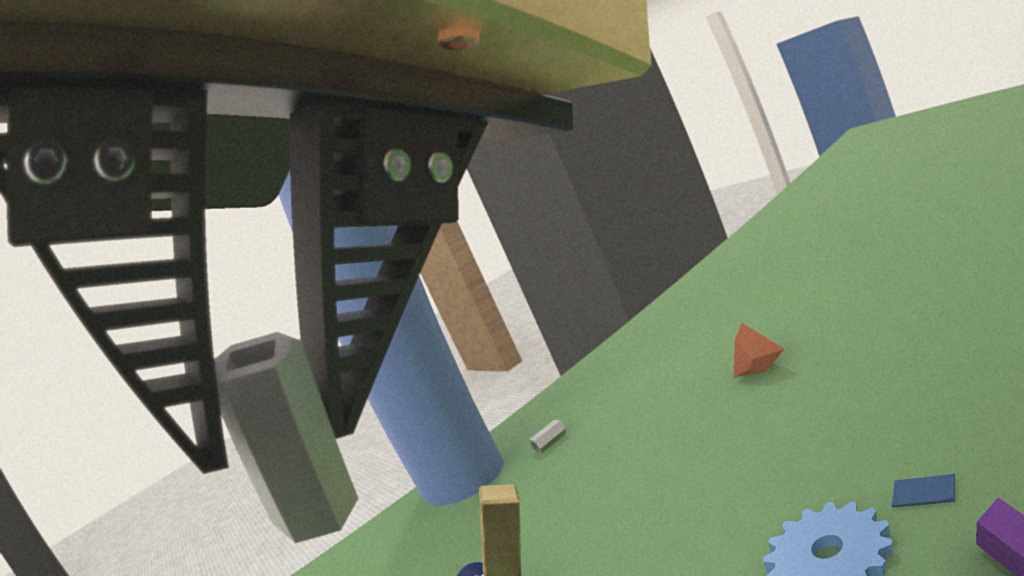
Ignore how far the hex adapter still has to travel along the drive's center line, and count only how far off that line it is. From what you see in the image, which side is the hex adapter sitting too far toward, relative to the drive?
The left
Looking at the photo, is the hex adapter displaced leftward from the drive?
Yes
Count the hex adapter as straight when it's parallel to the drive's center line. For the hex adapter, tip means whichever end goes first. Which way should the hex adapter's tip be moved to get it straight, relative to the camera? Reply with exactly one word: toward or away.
toward
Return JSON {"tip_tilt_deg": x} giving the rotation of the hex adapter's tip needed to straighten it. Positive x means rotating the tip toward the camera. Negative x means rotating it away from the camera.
{"tip_tilt_deg": 12}
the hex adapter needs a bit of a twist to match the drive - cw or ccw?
cw
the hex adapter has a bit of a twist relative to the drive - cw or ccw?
ccw
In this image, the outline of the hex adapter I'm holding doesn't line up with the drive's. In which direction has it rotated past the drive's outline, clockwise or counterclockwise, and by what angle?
Counterclockwise, 14°.
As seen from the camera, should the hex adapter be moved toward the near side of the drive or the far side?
far
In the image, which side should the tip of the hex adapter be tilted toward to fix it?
Left
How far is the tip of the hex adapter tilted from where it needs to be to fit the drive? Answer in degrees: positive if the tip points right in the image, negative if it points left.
+11°
